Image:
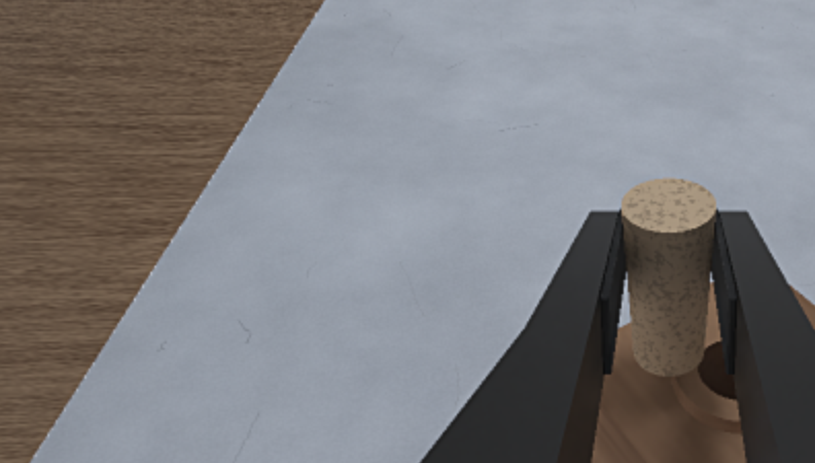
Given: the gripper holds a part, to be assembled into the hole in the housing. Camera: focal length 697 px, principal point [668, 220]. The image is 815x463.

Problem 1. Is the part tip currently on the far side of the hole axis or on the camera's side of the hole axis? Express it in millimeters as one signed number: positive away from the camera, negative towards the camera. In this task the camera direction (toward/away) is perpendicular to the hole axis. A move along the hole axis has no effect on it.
-3.1
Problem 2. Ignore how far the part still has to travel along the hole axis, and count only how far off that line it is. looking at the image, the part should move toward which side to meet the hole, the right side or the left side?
the right side
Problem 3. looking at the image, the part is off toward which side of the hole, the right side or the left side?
the left side
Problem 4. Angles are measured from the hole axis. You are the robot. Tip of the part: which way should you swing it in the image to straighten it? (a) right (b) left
b
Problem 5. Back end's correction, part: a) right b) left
a
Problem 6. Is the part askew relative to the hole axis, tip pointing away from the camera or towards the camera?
towards
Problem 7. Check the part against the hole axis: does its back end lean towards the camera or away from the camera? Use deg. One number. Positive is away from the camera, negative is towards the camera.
+1.7
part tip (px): [668, 349]
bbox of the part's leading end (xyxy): [633, 324, 704, 376]
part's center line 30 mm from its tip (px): [668, 233]
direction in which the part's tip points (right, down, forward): [0.00, 0.81, 0.59]
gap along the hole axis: 5.6 mm
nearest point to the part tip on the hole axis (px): [739, 351]
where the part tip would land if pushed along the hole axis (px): [666, 366]
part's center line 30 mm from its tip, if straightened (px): [683, 238]
